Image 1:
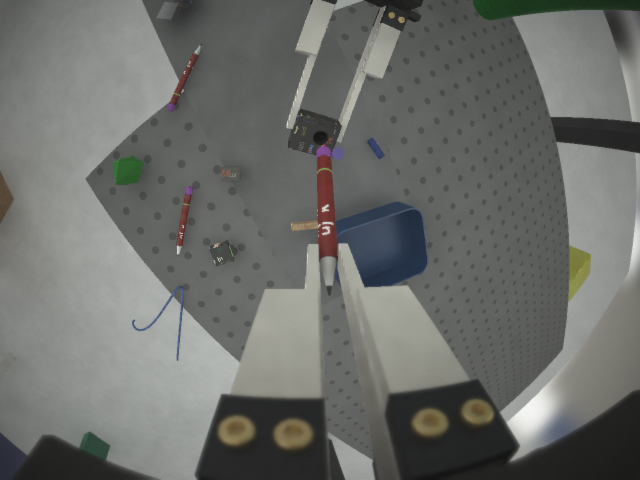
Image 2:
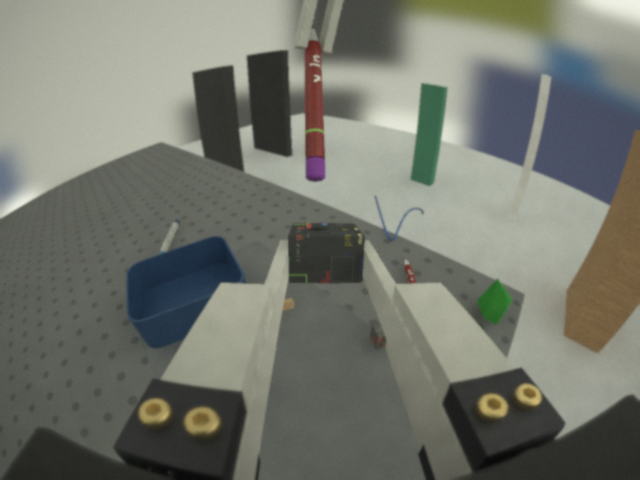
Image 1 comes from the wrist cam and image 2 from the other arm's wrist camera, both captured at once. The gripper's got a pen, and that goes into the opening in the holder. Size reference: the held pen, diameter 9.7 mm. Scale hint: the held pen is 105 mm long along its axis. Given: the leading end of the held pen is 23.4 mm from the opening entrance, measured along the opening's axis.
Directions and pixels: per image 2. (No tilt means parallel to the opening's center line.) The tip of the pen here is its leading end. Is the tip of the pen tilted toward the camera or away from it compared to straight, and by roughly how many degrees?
Toward the camera, 18°

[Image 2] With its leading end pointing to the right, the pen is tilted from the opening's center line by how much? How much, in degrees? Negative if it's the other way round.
+2

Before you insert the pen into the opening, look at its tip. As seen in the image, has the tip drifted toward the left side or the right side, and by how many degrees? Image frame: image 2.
The right side, 2 degrees

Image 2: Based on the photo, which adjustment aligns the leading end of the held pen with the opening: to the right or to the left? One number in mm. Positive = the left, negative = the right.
0
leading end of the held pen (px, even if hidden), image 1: [323, 151]
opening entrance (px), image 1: [320, 138]
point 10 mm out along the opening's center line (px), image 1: [322, 142]
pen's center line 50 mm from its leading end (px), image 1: [326, 205]
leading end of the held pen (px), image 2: [315, 179]
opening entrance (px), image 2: [316, 228]
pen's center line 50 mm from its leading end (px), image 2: [313, 92]
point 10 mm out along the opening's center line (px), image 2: [316, 207]
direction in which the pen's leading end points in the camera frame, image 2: [0.03, 1.00, -0.07]
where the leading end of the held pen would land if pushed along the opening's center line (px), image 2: [315, 227]
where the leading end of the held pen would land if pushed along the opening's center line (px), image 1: [320, 140]

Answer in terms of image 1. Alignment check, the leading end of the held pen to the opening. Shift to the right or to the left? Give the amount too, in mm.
right, 1 mm
